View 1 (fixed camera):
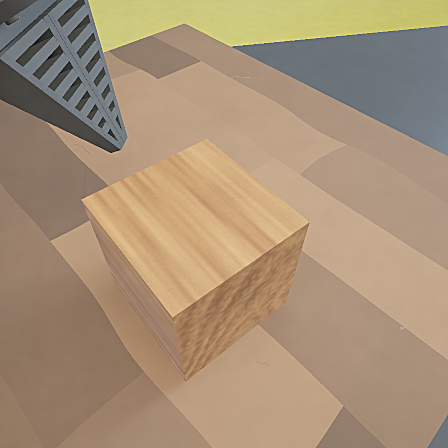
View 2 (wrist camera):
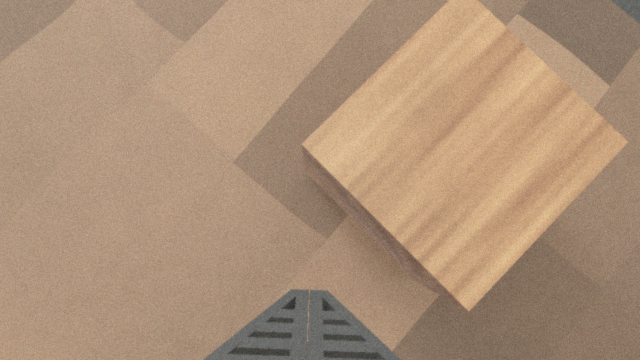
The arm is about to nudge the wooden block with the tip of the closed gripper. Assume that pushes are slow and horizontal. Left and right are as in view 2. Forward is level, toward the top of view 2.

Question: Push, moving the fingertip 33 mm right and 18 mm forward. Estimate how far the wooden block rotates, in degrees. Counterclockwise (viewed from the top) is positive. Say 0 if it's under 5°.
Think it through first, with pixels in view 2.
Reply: The push goes from (309, 299) to (428, 233).
In view 2, it goes mostly right.
The center of mass is at (433, 159). Projected to the push's height, it's at (458, 146).
The push's line passes below the center of mass.
Pushing right, below the center of mass, turns it counterclockwise.
Answer: 12

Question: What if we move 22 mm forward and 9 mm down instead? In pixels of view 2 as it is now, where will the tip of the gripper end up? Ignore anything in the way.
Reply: (309, 218)

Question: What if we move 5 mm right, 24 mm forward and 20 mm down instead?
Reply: (324, 214)
